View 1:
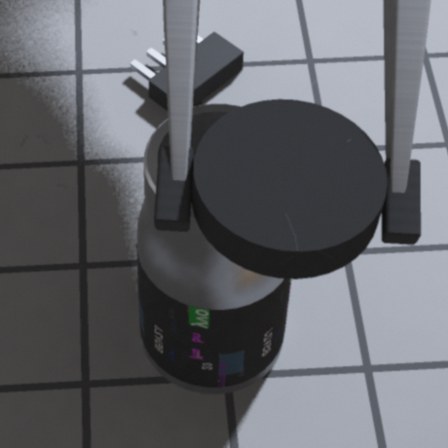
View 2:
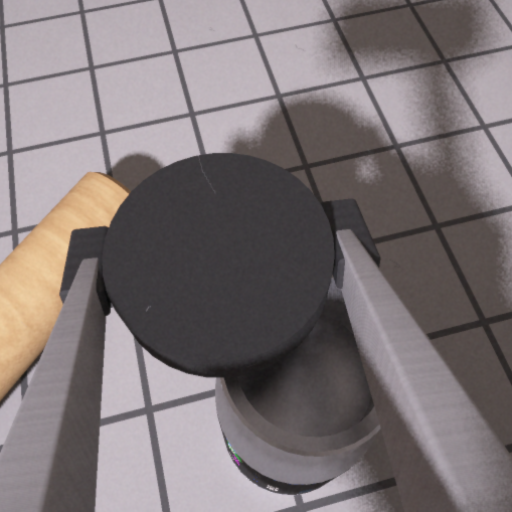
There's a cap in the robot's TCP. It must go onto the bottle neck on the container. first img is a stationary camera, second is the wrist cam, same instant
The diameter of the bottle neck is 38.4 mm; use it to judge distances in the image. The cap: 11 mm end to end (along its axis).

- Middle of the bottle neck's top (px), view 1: (219,158)
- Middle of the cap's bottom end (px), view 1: (285,200)
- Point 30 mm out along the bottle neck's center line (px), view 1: (222,78)
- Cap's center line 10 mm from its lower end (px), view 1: (289,174)
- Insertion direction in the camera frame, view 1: [0.01, 0.66, 0.75]
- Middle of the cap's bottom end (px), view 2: (221,271)
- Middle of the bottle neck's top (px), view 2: (310,356)
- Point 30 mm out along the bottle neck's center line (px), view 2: (327,304)
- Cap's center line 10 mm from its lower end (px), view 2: (217,250)
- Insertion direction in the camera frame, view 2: [0.02, 0.49, 0.87]
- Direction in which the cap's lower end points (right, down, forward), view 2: [0.06, 0.48, 0.87]
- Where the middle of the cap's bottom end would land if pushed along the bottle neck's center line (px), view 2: (223,285)
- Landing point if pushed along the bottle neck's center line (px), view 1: (283,220)
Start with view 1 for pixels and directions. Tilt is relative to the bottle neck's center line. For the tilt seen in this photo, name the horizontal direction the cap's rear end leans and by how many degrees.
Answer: Right, 2°
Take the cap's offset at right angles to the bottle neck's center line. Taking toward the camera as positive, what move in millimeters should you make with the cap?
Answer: -17.6 mm
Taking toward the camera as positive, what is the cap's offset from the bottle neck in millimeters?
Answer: 17.6 mm
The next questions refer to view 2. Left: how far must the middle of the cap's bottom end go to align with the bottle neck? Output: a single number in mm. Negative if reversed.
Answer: -19.7
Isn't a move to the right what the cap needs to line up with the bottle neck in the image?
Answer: Yes
